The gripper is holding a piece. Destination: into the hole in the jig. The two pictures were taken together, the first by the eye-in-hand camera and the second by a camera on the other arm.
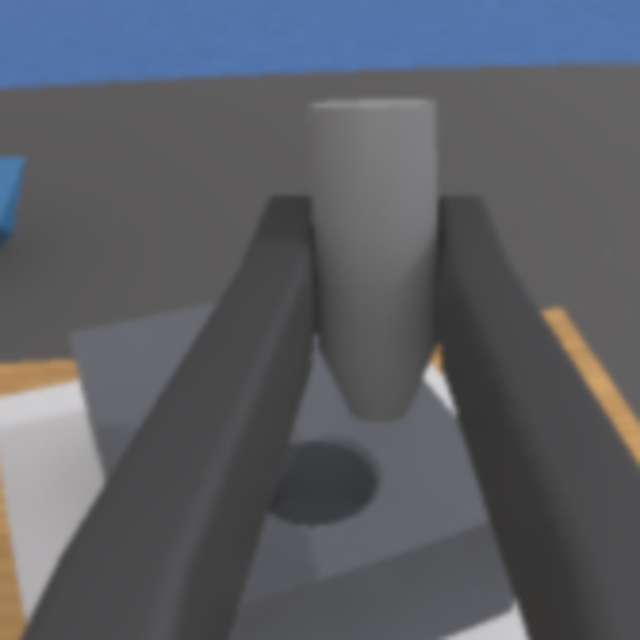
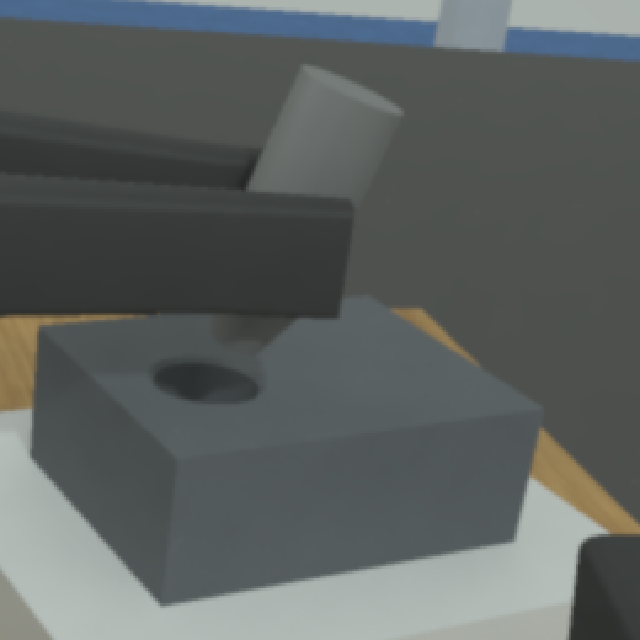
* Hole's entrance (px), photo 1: [313, 477]
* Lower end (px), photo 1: [379, 410]
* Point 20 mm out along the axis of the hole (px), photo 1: [308, 386]
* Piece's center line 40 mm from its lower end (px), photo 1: [373, 167]
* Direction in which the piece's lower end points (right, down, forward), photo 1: [0.02, 0.99, 0.11]
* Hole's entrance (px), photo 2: [206, 379]
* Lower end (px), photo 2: [234, 342]
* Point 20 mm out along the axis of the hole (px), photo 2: [218, 281]
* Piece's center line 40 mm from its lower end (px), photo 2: [327, 142]
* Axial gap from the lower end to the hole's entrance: 12 mm
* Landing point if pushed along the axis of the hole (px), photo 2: [226, 404]
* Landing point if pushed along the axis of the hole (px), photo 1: [379, 465]
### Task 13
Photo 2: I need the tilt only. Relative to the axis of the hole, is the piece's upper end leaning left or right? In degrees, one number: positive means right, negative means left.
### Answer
17
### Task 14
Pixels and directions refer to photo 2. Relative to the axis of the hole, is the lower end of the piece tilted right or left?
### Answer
Left
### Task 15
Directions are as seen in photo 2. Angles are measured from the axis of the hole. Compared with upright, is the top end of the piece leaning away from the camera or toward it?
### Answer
away
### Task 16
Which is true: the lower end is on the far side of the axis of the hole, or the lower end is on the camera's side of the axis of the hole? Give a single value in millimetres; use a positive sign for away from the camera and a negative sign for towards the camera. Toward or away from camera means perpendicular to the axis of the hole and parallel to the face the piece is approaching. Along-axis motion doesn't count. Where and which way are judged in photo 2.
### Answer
-11
